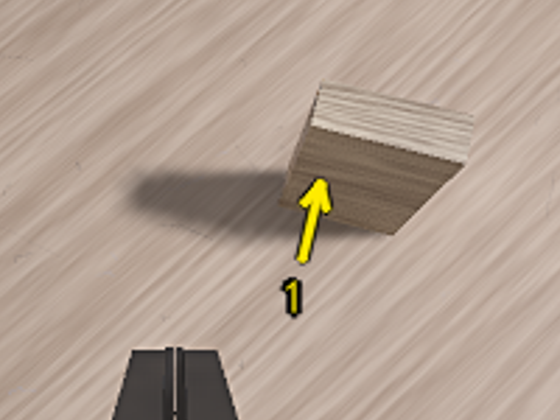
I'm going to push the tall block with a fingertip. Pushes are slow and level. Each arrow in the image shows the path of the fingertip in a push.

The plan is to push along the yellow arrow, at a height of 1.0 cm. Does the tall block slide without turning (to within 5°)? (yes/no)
no
